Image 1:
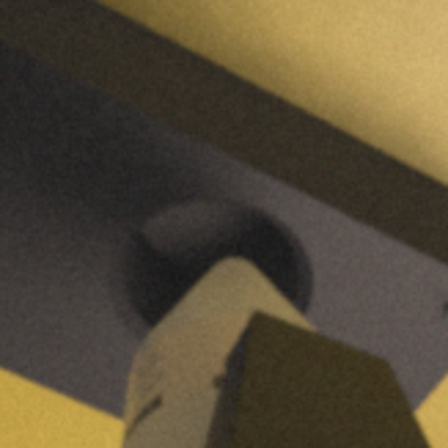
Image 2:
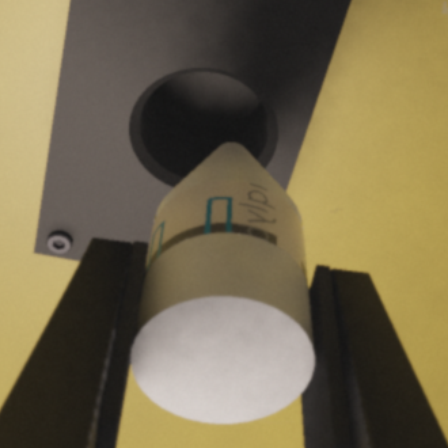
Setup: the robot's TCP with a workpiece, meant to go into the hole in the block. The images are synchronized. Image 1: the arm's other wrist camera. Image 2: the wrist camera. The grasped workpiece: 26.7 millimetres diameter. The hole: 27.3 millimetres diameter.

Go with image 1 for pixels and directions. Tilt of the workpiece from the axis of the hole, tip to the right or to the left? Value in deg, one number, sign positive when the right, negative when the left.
0
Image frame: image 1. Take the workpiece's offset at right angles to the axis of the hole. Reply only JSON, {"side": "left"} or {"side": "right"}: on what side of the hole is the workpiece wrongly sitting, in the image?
{"side": "right"}
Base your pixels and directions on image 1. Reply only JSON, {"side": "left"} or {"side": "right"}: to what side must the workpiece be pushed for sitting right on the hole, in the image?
{"side": "left"}
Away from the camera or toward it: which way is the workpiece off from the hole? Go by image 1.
toward
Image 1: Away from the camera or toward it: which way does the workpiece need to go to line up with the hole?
away
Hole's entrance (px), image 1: (210,285)
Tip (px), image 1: (234,277)
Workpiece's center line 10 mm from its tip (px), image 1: (234,318)
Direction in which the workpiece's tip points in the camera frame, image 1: [0.00, -0.52, 0.86]
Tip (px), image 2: (231,155)
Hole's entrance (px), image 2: (203,133)
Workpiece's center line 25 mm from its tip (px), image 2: (228,235)
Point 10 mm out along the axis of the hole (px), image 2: (201,161)
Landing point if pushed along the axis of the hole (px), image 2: (232,142)
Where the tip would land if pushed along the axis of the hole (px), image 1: (234,257)
